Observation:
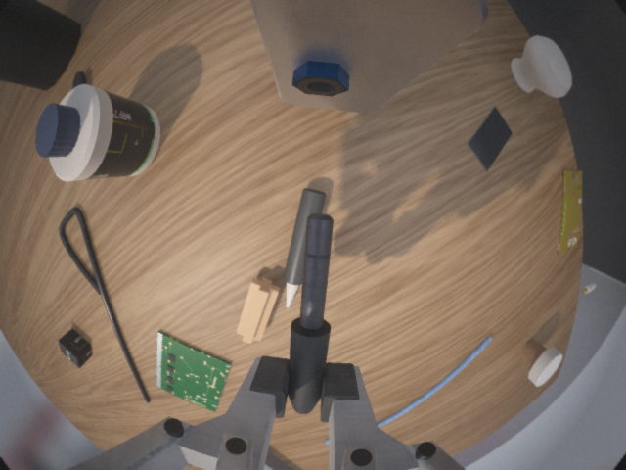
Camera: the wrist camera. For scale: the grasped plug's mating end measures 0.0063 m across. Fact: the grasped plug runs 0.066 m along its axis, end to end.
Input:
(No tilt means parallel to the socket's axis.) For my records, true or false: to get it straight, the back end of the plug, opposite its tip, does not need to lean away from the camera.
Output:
False
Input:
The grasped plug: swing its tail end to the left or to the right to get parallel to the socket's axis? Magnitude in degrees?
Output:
0°
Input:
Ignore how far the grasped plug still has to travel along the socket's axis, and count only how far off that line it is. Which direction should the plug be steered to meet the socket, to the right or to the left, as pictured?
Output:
It should be steered to the left.
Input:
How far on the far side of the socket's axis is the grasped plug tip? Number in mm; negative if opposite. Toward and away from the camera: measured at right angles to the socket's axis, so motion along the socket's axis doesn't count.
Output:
-2.8
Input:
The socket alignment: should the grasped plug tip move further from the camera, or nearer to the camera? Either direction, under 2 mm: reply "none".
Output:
further
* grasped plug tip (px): (320, 214)
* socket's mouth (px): (320, 87)
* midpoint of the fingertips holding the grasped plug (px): (306, 374)
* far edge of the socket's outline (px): (320, 91)
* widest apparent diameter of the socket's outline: 27 px
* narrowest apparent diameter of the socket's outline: 10 px
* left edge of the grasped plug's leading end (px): (311, 213)
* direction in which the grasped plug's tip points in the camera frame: [0.08, -0.98, -0.17]
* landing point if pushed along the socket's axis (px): (331, 83)
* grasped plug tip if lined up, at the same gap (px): (310, 212)
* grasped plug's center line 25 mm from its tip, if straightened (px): (312, 307)
